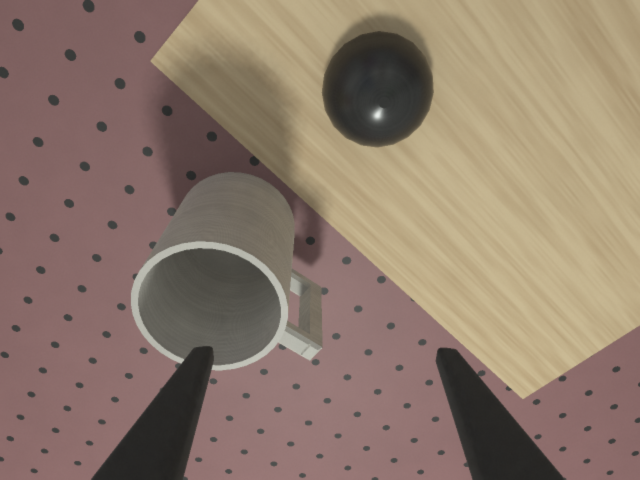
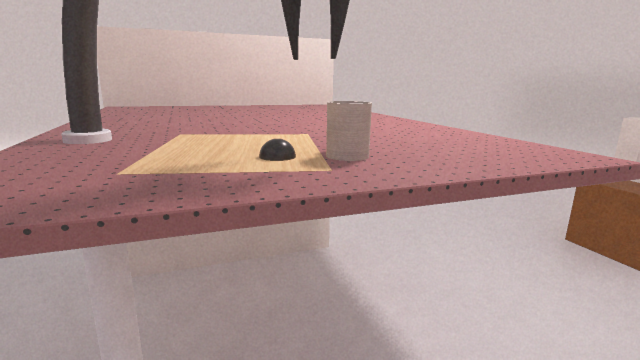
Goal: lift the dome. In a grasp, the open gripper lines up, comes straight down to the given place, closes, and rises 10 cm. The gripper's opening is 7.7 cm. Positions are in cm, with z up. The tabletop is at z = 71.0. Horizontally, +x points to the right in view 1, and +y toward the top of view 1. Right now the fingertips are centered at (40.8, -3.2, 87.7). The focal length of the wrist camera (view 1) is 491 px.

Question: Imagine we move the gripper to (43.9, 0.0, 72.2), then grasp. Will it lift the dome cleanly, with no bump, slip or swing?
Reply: No.
